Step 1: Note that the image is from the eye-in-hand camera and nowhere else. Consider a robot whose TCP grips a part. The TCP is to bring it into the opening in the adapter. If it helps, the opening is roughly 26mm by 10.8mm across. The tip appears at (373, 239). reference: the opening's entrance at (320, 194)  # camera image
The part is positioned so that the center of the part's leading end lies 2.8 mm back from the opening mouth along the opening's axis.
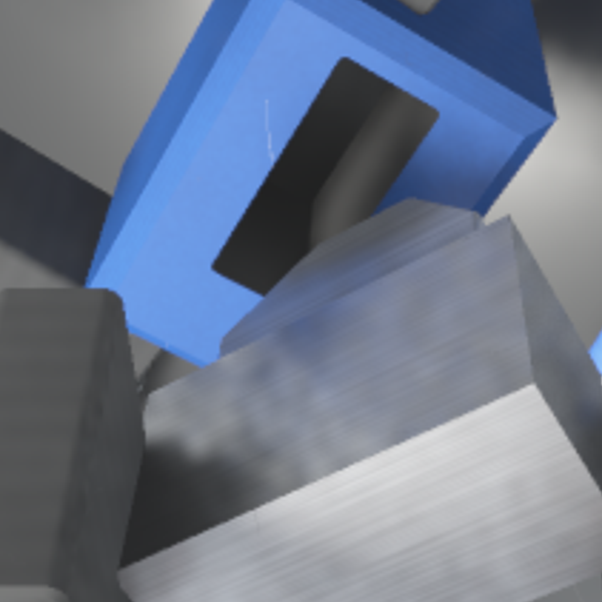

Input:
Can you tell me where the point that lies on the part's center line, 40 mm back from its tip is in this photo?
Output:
(371, 506)
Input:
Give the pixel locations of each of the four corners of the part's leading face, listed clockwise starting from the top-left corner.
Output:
(314, 246), (410, 196), (432, 231), (337, 279)
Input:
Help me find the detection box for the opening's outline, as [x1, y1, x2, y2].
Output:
[208, 53, 442, 317]
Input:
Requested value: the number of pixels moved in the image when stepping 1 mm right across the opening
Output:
10.4
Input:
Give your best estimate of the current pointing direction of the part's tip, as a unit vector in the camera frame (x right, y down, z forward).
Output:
[0.04, -0.63, 0.78]
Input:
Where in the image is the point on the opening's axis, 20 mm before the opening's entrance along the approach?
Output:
(313, 304)
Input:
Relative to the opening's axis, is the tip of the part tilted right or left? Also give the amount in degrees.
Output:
0 deg
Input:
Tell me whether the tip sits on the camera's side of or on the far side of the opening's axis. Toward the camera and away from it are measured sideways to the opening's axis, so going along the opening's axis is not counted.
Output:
far side
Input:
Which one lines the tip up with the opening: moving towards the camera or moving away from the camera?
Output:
towards
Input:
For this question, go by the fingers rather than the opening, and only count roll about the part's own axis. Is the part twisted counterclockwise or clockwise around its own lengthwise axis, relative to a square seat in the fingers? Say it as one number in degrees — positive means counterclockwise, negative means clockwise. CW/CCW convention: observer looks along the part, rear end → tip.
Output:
30
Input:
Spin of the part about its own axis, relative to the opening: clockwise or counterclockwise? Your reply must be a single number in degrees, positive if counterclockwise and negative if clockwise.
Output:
-28
